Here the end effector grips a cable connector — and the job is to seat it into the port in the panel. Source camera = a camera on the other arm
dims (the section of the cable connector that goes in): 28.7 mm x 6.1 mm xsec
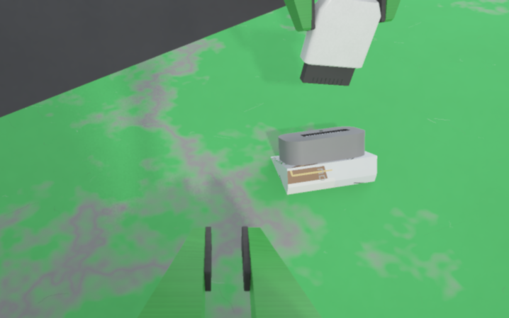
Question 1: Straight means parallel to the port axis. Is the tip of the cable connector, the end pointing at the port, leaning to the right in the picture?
No

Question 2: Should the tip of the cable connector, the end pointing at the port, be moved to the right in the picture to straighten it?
Yes

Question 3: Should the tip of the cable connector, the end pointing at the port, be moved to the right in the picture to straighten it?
Yes

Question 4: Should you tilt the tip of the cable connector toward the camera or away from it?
toward
